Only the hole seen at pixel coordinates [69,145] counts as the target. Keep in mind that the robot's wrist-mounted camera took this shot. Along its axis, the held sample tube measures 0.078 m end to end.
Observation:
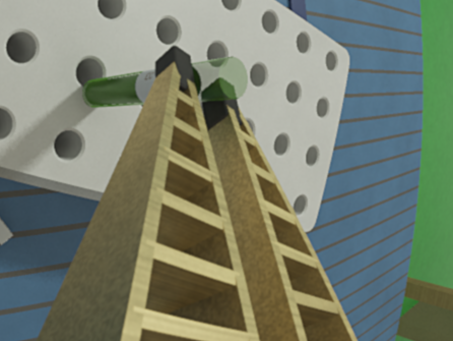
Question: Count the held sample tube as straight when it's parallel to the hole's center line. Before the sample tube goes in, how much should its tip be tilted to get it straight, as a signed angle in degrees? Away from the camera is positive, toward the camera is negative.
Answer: +4°
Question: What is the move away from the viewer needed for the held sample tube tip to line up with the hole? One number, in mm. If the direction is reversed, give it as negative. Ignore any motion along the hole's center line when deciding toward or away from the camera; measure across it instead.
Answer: -6.6
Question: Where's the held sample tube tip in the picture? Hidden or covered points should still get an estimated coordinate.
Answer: [93, 93]
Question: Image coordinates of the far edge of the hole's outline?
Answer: [82, 147]
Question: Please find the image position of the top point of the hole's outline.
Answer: [71, 130]
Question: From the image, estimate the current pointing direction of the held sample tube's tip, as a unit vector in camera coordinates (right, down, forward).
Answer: [-0.58, 0.06, 0.81]
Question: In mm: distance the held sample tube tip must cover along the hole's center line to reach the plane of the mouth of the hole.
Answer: 0.7 mm
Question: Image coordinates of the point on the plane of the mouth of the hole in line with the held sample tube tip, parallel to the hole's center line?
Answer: [92, 93]
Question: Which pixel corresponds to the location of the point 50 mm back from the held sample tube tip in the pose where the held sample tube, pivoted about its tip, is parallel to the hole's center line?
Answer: [160, 96]
